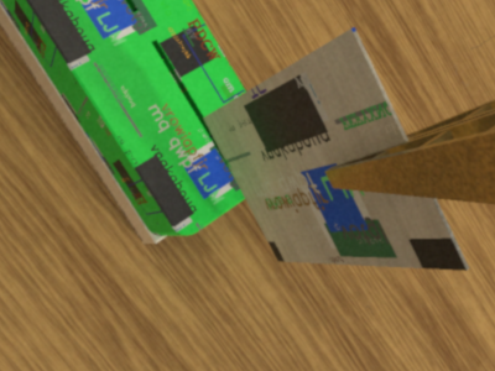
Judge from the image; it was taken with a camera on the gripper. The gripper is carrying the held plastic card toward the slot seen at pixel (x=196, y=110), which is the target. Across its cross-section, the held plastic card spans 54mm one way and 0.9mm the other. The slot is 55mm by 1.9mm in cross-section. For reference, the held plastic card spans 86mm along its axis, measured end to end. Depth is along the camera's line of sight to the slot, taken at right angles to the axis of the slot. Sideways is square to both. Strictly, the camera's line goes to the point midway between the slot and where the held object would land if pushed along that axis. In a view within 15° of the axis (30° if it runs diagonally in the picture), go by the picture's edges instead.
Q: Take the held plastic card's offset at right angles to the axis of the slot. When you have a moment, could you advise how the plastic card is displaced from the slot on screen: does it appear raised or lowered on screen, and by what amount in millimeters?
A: Lowered, 30.8 mm

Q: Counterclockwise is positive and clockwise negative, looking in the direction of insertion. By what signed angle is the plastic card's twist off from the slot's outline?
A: -4°

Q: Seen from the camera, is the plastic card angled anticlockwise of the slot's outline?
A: No

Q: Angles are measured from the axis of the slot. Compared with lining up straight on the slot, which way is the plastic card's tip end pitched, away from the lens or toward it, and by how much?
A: Toward the lens, 2°

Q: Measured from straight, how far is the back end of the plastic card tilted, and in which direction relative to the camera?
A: 2°, away from the camera
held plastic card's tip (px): (242, 190)
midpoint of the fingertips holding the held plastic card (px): (337, 174)
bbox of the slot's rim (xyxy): [152, 40, 239, 178]
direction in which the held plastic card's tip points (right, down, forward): [-0.43, 0.10, 0.90]
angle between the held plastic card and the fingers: 0°
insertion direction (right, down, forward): [-0.41, 0.09, 0.91]
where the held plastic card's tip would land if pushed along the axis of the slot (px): (229, 192)
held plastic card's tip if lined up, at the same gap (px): (207, 103)
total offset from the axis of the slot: 30.8 mm
